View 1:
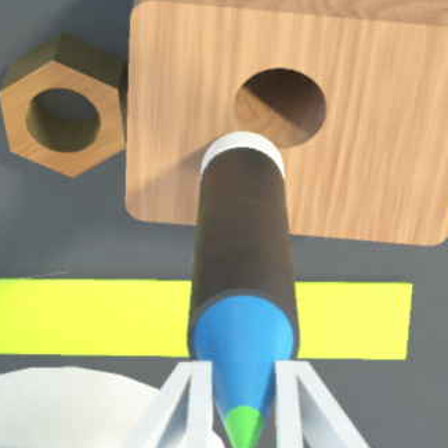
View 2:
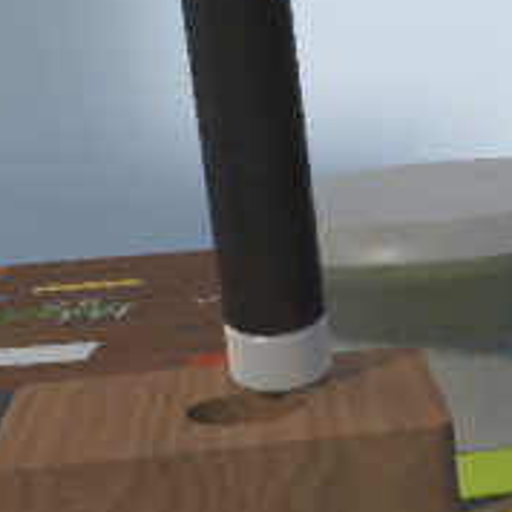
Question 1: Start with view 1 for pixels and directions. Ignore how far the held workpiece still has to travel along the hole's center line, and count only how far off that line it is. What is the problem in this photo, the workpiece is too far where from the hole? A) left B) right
A

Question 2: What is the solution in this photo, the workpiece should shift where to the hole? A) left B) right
B

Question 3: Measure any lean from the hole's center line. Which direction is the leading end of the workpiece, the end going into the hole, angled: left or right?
left

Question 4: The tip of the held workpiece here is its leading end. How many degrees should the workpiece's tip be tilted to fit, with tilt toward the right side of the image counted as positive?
2°

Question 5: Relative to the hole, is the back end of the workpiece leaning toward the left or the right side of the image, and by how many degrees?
Toward the right side, 2 degrees

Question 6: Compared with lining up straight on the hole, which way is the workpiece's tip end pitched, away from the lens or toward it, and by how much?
Away from the lens, 15°

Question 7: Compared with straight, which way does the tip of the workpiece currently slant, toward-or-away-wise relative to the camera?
Away from the camera

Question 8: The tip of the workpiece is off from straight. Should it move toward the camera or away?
toward

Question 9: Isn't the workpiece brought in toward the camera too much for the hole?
No
